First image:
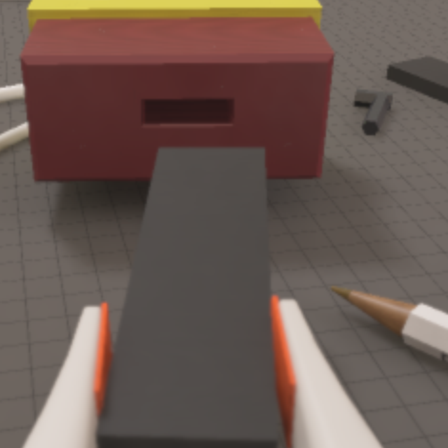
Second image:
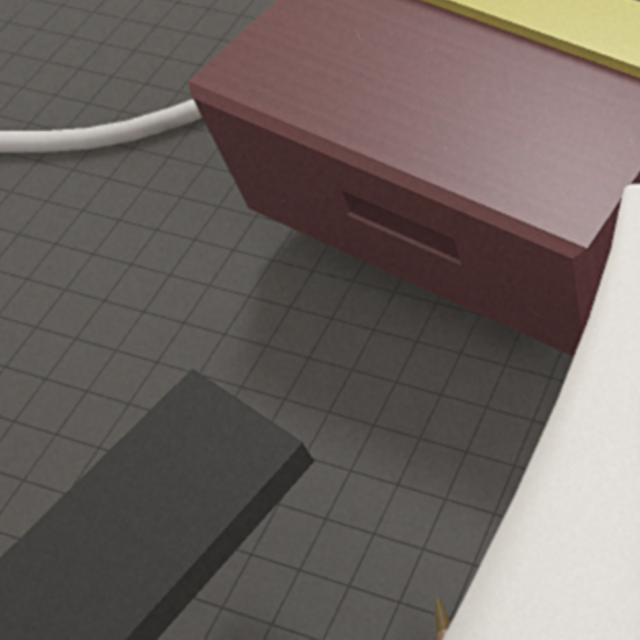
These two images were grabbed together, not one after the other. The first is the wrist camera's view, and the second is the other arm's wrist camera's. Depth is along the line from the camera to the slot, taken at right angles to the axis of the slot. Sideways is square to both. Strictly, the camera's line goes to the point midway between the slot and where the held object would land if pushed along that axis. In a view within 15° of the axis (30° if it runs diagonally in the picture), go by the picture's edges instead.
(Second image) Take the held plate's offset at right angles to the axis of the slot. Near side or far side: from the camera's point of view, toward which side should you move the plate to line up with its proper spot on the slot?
Far side
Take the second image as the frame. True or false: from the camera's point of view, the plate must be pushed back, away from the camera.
True
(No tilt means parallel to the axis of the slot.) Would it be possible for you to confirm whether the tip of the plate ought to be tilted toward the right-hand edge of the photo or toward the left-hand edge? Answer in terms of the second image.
It ought to be tilted toward the left-hand edge.
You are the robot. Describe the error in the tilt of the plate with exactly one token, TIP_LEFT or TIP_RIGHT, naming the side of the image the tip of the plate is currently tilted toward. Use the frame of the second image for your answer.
TIP_RIGHT
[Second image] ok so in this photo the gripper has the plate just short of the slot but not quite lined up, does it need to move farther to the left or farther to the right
farther to the left
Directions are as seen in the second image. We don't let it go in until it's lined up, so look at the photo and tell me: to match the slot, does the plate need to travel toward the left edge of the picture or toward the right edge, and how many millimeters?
Toward the left edge, 1.2 mm
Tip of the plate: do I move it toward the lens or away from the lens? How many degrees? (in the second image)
Away from the lens, 3°
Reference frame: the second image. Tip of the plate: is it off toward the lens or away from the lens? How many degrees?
Toward the lens, 3°
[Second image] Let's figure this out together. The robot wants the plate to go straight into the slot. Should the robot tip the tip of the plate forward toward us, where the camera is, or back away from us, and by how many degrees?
Back away from us, 3 degrees.
